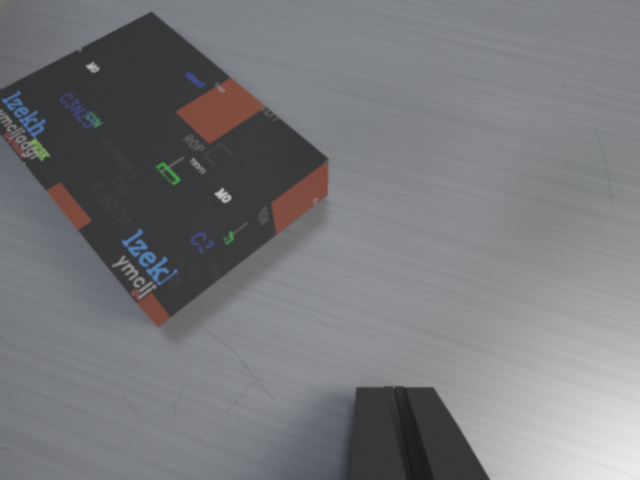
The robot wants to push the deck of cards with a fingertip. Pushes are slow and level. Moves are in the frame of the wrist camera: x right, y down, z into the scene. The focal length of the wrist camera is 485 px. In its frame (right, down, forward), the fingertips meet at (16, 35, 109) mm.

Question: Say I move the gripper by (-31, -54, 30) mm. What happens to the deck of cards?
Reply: It slides, and turns counterclockwise by about 15° (seen from above).

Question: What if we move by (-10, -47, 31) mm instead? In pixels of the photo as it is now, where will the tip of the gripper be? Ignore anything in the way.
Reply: (341, 196)

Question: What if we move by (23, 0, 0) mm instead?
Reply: (497, 395)

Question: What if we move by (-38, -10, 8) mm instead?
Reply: (231, 341)
